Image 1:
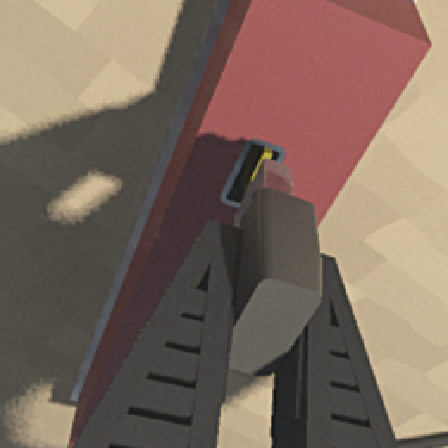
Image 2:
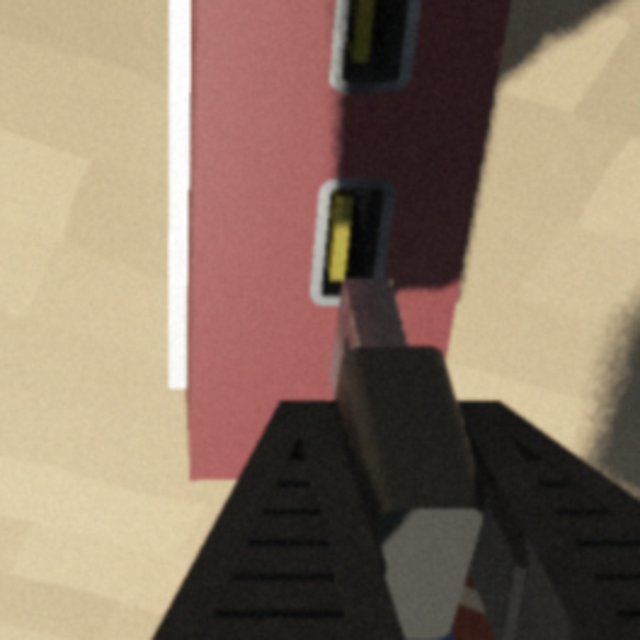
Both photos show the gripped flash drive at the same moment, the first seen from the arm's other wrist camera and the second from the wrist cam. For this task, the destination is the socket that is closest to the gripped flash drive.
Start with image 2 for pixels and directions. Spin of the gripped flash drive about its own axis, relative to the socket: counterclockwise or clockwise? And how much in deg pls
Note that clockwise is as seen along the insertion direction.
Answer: 1 degree clockwise
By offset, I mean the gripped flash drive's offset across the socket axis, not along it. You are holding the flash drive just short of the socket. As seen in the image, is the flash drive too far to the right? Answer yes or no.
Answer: No
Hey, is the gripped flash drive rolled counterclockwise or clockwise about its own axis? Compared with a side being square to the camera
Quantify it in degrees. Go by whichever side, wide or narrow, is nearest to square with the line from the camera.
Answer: 16 degrees clockwise
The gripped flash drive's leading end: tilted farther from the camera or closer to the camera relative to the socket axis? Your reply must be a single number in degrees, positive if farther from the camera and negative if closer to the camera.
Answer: -4
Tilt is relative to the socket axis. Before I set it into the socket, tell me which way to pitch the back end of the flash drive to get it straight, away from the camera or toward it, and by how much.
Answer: Toward the camera by 4°
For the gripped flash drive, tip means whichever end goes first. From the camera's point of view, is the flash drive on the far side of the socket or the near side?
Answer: The far side
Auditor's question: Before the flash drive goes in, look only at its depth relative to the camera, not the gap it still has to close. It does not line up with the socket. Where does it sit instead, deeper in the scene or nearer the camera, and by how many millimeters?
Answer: Deeper in the scene, 3.6 mm
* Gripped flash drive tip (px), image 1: (261, 191)
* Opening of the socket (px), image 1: (252, 176)
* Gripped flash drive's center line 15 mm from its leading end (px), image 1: (264, 253)
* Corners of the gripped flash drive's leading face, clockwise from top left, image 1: (263, 156), (290, 165), (259, 224), (234, 215)
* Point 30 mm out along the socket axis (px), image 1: (254, 311)
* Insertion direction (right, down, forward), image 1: [-0.03, -0.70, 0.71]
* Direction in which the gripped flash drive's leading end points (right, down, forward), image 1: [-0.04, -0.65, 0.76]
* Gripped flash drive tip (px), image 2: (359, 327)
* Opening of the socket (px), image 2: (351, 244)
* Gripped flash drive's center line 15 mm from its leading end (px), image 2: (384, 442)
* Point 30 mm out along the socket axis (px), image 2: (399, 456)
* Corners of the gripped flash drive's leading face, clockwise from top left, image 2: (342, 277), (392, 276), (374, 373), (328, 374)
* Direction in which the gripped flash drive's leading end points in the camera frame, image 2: [-0.02, -0.70, 0.71]
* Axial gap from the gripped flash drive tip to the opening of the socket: 8.4 mm
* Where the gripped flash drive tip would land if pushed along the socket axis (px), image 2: (348, 275)
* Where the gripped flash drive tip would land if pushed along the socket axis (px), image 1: (260, 159)
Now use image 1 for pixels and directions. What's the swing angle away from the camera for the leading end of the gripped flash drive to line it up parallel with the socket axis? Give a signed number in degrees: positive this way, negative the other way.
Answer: -4
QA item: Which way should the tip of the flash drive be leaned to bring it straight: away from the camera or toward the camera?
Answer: The tip should be leaned 4° toward the camera.
